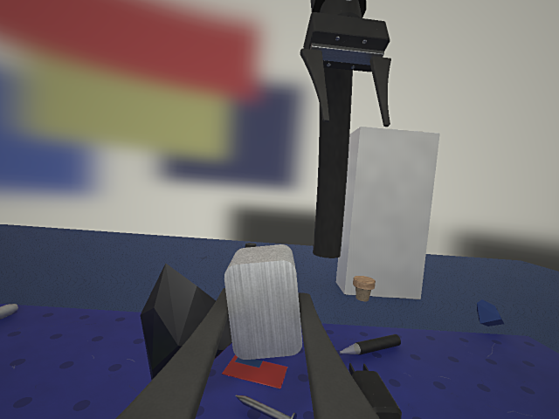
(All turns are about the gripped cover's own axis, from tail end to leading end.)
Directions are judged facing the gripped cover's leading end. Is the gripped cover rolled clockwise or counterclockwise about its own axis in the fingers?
Clockwise

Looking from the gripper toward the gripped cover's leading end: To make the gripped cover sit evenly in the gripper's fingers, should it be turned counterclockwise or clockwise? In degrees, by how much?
Clockwise, 10°

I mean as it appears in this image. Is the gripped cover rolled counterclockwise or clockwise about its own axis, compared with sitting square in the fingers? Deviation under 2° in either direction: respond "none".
Counterclockwise
